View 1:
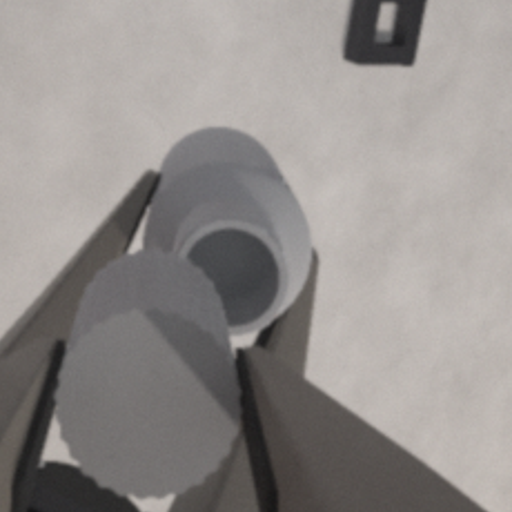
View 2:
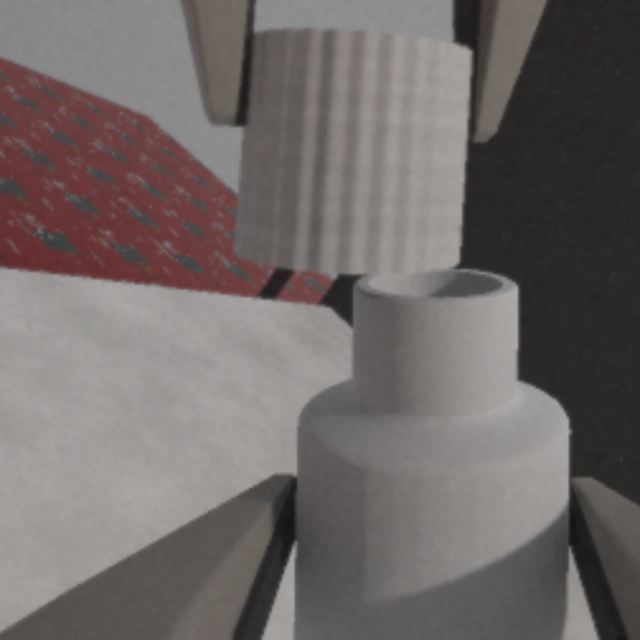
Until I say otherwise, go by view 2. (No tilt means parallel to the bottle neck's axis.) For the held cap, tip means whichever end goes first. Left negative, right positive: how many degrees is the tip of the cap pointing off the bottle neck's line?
-3°

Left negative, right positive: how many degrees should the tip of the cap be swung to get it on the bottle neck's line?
3°

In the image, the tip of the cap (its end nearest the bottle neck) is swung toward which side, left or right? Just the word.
left

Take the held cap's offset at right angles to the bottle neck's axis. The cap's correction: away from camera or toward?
Away from the camera.

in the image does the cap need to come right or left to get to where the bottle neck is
right
